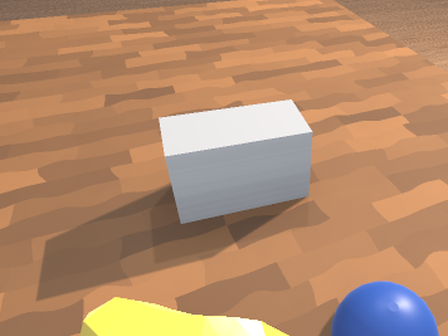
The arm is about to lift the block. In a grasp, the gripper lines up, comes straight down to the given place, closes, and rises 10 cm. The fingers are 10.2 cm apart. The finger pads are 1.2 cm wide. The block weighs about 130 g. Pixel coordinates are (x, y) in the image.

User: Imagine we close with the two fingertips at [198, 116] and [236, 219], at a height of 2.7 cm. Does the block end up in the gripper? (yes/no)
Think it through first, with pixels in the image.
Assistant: Way in: clear.
The fingers overlap it by 2.2 cm from their tips.
Width at the pads: 3.7 cm
Once gripped, the pads press on it head-on.
Weight: about 130 g
Center of mass: [238, 159], 1.4 cm horizontally from the middle of where it's gripped
The pads can hold that.
Answer: yes
